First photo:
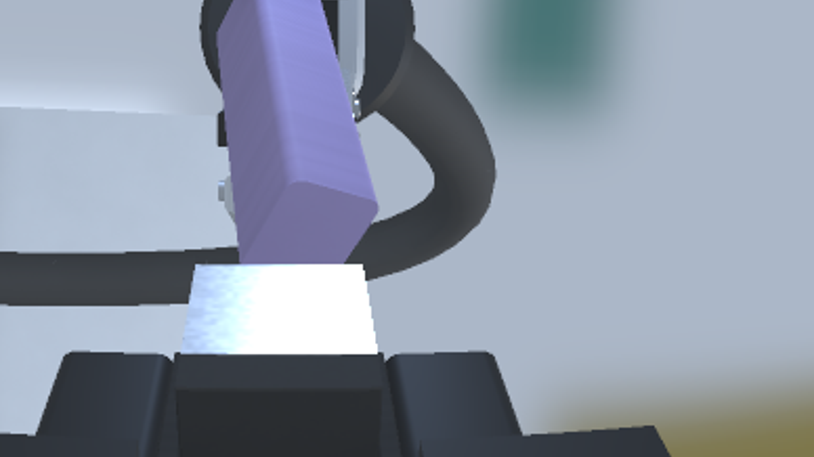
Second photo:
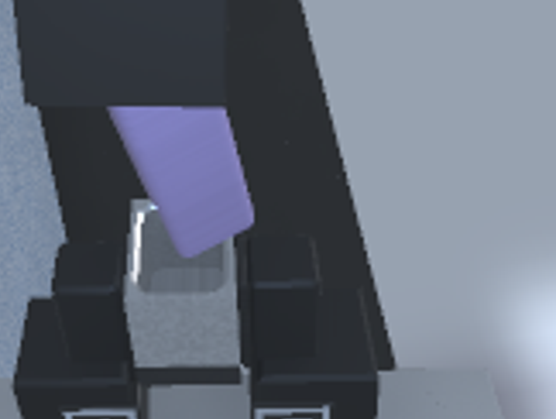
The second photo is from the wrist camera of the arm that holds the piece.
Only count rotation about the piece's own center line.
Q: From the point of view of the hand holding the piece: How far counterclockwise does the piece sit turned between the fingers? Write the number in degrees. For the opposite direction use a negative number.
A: 21
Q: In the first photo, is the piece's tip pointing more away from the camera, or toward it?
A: toward
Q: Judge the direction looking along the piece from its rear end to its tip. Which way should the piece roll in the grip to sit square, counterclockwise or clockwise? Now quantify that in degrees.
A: 21° clockwise
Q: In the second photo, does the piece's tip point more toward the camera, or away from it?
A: away
